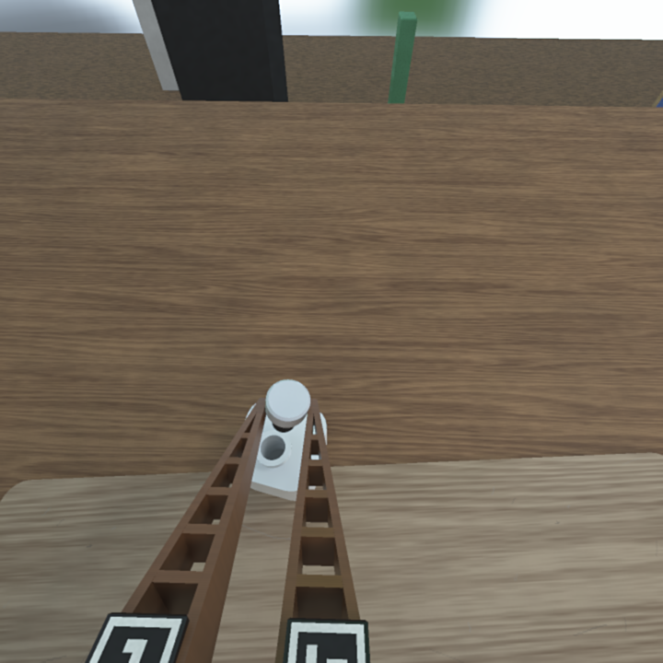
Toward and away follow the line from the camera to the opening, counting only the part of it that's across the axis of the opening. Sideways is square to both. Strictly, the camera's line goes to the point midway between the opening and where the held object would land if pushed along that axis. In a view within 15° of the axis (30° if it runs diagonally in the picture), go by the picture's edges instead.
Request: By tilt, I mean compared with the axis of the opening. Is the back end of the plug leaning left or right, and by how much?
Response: Right, 9°
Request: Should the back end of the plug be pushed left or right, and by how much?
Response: Left, 9°
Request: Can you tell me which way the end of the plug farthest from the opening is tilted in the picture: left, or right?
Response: Right
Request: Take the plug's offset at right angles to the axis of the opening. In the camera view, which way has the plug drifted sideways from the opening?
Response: To the right
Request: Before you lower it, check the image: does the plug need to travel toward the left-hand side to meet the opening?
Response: Yes
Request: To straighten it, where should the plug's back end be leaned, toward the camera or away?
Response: It should be leaned away from the camera.
